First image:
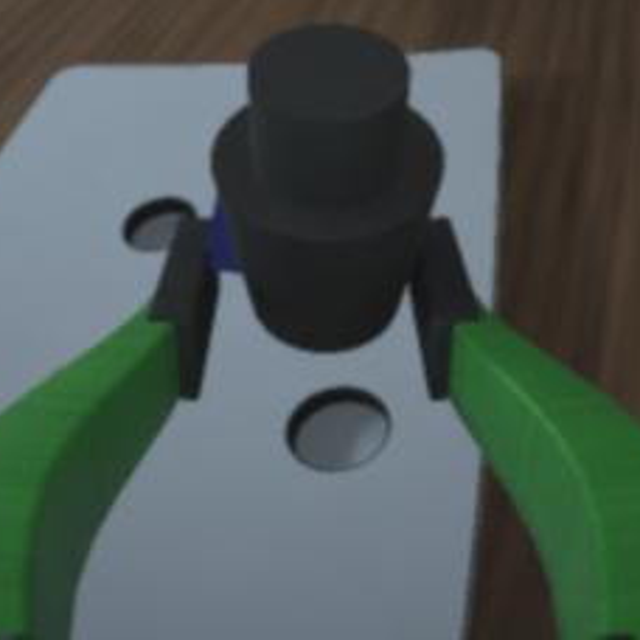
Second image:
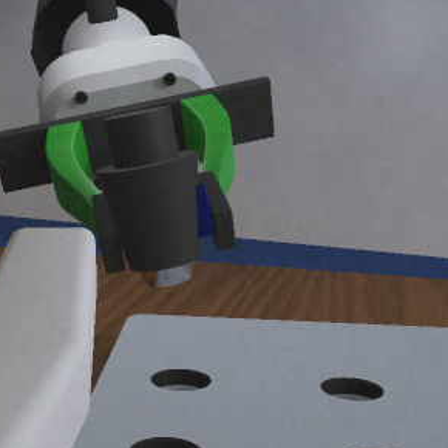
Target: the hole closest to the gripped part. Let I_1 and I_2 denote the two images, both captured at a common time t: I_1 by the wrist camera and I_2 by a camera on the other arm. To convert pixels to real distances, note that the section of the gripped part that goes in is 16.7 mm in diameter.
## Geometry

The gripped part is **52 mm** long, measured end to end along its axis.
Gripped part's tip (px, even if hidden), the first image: x=325, y=317
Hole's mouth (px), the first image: x=337, y=428
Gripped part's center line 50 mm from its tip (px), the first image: x=328, y=79
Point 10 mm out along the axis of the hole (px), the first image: x=326, y=402
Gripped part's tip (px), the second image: x=169, y=280
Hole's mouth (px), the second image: x=180, y=379
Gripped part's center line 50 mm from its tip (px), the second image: x=137, y=118
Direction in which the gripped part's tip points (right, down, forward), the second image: [0.20, 0.95, 0.25]
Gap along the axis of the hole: 34 mm
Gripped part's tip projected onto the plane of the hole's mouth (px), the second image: x=167, y=381
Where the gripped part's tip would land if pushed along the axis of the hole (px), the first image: x=361, y=417

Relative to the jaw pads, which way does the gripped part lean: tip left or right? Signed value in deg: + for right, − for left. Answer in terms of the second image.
0.0

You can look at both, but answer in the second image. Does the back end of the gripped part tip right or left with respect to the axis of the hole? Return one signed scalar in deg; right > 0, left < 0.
-11.9

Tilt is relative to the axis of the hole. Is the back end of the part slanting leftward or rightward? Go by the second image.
It slants leftward.

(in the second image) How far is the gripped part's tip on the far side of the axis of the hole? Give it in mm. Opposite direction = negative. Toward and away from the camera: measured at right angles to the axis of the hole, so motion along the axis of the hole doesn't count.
-2
